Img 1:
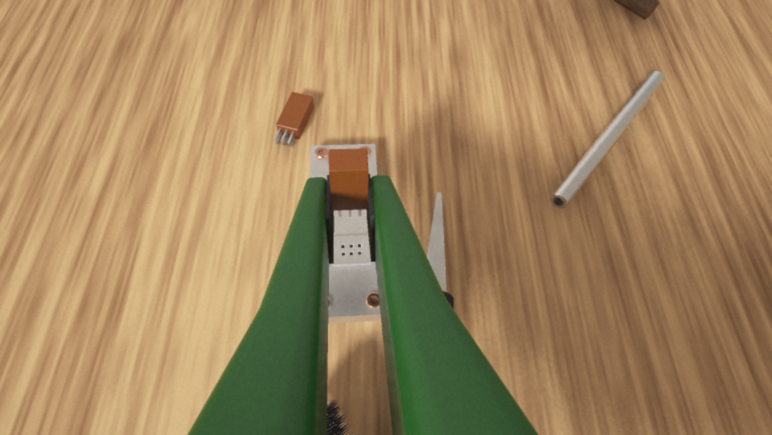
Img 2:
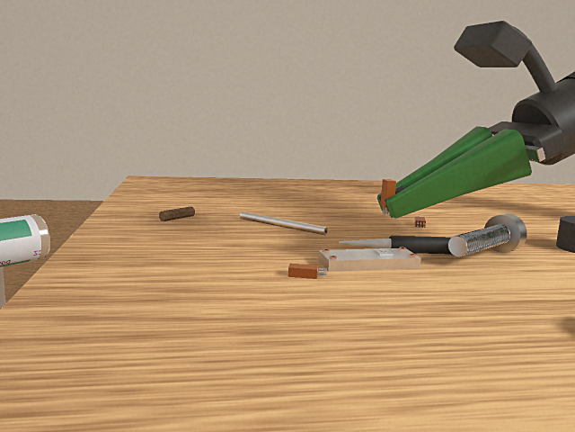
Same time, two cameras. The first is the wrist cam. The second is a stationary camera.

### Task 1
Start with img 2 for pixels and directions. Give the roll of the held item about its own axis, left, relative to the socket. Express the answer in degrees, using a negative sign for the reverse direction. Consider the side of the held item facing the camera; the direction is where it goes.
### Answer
0

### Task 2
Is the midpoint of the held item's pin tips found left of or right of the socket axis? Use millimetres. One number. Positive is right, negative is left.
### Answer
0

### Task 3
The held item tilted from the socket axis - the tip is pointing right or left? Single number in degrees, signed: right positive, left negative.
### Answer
0

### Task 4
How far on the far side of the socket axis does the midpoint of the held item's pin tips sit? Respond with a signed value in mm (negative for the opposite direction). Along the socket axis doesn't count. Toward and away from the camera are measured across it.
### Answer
0

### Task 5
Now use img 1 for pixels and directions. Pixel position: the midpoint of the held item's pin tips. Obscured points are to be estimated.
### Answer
[349, 211]

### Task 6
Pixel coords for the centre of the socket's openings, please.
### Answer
[351, 249]

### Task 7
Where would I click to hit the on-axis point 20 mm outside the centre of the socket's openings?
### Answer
[350, 228]

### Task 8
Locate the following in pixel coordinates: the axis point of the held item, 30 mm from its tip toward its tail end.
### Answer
[348, 161]

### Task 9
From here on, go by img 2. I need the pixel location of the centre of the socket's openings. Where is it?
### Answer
[383, 251]

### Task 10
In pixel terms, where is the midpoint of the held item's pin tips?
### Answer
[386, 214]

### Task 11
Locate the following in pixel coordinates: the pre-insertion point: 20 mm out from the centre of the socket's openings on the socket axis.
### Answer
[385, 229]

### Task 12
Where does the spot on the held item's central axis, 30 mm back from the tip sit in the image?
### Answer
[389, 181]

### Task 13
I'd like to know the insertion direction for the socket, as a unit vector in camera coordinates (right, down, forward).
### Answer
[-0.04, 0.98, 0.22]

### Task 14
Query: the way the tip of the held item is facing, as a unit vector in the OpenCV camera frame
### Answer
[-0.04, 0.98, 0.21]

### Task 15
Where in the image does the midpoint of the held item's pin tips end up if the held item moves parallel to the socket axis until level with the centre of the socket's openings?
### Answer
[383, 251]

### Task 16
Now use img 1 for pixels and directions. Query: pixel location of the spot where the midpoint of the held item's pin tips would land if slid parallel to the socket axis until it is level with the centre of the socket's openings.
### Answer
[351, 249]

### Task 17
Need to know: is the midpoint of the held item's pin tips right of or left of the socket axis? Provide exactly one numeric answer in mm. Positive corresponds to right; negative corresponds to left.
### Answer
0
